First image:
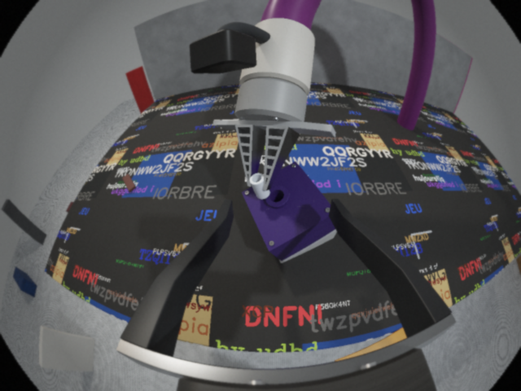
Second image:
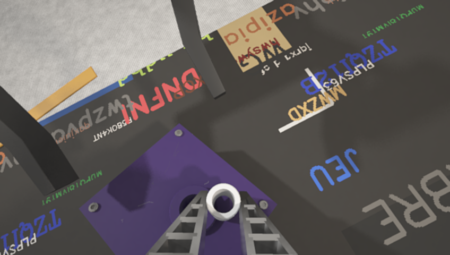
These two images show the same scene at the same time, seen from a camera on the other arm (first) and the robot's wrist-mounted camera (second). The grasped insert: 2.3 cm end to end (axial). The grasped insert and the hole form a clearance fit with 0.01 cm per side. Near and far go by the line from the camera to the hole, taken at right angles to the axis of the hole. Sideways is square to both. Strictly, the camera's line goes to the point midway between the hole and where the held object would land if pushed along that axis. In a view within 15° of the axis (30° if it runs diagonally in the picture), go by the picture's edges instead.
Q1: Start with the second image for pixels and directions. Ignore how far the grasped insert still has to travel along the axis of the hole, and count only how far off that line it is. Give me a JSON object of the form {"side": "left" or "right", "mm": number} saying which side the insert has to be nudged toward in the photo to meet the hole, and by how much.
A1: {"side": "left", "mm": 15.4}
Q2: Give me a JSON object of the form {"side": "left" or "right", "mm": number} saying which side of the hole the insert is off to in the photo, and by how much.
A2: {"side": "right", "mm": 15.4}
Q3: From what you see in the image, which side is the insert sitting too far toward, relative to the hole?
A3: The right
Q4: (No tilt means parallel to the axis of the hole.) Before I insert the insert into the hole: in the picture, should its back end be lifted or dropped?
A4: Lifted
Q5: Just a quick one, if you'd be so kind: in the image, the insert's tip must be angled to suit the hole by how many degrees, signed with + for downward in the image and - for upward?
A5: +7°
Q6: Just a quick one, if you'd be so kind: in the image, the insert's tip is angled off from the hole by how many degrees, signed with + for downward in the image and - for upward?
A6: -7°
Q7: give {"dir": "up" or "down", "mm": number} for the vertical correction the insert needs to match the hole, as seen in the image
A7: {"dir": "down", "mm": 1.3}
